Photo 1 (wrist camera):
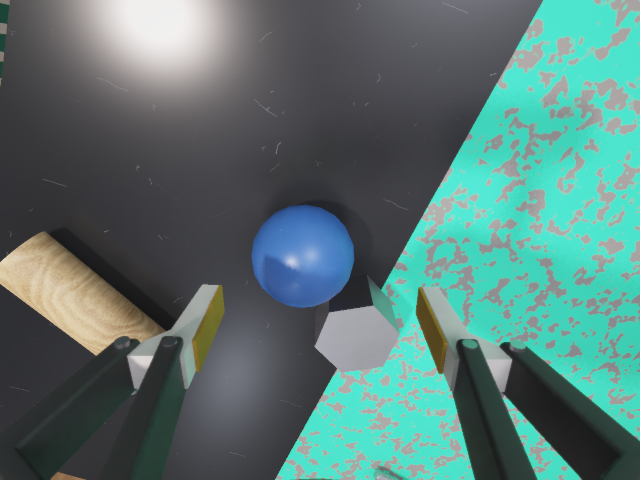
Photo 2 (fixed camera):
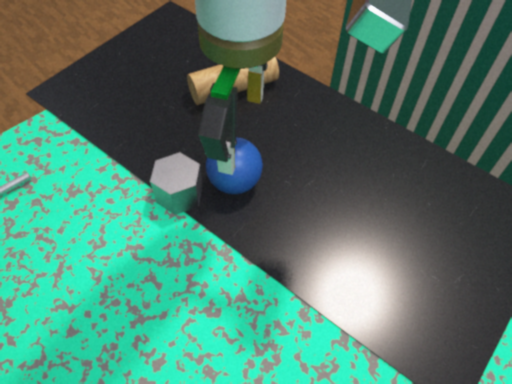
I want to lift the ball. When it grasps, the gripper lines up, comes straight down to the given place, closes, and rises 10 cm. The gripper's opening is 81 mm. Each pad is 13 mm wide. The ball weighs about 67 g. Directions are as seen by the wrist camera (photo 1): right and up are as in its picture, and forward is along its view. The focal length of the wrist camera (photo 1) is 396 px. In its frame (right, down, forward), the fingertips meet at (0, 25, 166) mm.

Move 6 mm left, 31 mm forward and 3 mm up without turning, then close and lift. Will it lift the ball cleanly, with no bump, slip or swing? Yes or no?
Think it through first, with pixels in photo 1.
Open fingertips: (226, 282) and (388, 284)
Their height above the table: 68 mm
Way in: clear.
Between the pads: nothing. They close 8 mm short of it.
Answer: No
